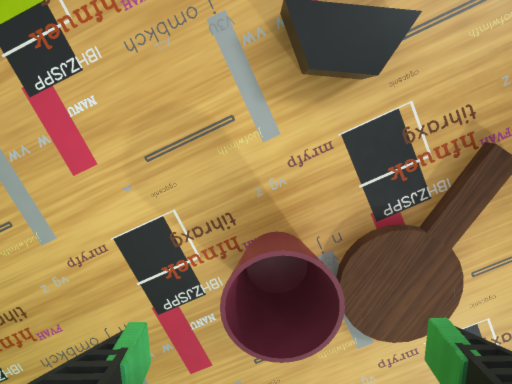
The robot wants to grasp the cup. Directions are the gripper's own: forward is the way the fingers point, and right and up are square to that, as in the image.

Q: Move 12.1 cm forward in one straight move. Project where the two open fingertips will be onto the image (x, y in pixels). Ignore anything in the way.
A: (199, 233) and (347, 231)

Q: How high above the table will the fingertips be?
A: 5.1 cm

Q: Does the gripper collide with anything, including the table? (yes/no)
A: no

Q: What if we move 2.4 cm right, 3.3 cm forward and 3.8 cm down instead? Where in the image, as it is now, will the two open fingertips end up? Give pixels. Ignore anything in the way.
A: (225, 367) and (437, 364)

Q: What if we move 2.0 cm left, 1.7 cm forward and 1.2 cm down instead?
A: (116, 343) and (357, 340)
